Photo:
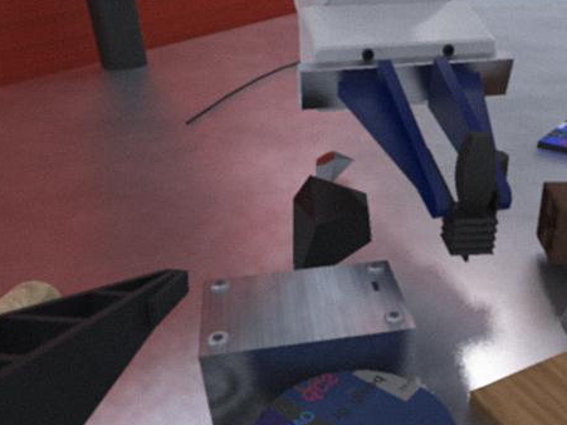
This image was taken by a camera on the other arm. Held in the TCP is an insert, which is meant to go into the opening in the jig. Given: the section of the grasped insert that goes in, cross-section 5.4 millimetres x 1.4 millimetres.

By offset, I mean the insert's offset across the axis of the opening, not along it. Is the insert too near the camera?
No

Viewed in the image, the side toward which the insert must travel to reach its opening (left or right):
Left

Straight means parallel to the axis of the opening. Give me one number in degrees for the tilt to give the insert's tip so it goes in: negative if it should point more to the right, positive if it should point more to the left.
-3°

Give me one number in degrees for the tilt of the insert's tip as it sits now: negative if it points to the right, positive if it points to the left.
+3°
